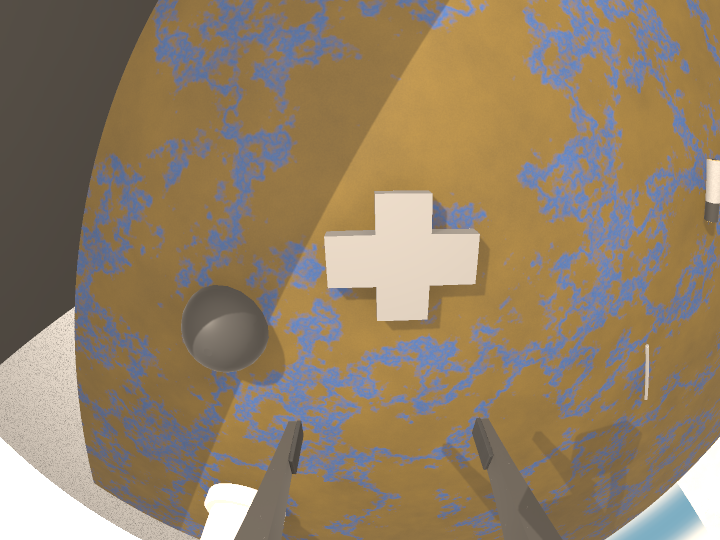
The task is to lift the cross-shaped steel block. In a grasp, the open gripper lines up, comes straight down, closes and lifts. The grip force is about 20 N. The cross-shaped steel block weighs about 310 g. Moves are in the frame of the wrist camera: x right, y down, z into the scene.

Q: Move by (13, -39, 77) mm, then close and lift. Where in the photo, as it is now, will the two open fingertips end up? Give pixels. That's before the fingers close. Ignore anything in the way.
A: (344, 305) and (455, 305)

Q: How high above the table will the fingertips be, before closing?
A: 3 mm

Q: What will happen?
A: It's held firmly, and lifts cleanly.

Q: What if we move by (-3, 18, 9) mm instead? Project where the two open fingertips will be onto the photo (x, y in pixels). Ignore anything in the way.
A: (301, 454) and (456, 453)

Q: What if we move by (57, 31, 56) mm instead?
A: (422, 429) and (527, 419)

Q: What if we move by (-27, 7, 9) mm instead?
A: (245, 426) and (402, 434)

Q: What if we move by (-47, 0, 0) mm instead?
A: (191, 415) and (351, 431)

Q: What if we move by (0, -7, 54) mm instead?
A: (318, 370) and (442, 370)

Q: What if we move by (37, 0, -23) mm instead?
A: (406, 459) and (581, 435)

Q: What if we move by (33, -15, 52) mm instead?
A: (382, 356) and (501, 352)
